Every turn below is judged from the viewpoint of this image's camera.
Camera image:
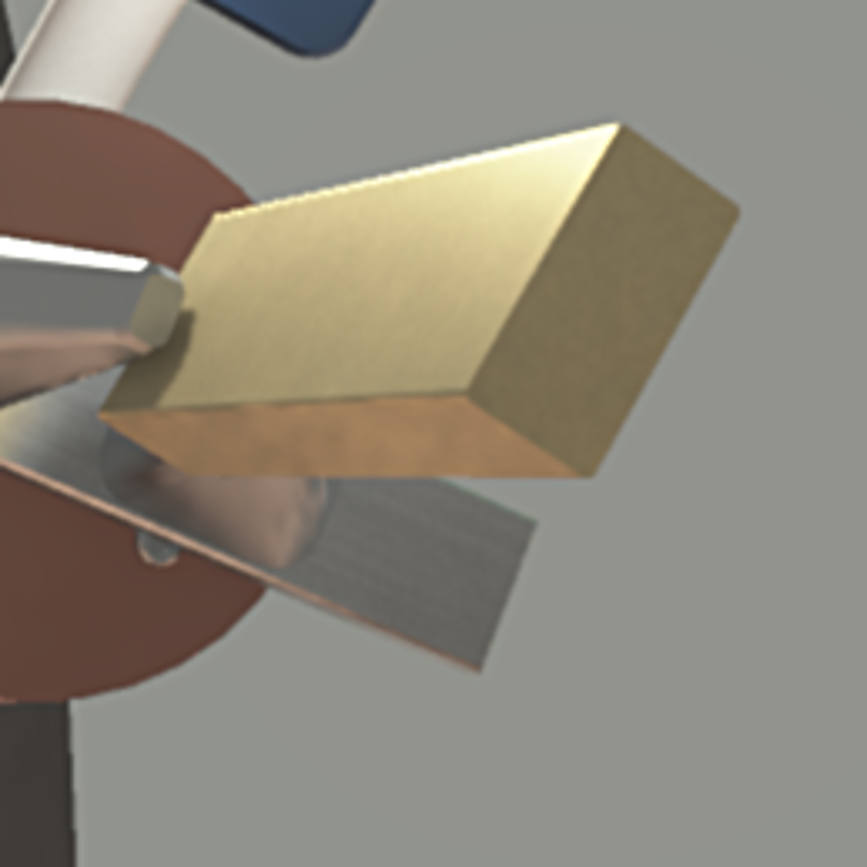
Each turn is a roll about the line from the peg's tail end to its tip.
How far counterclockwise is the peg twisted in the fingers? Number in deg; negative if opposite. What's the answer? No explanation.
-8
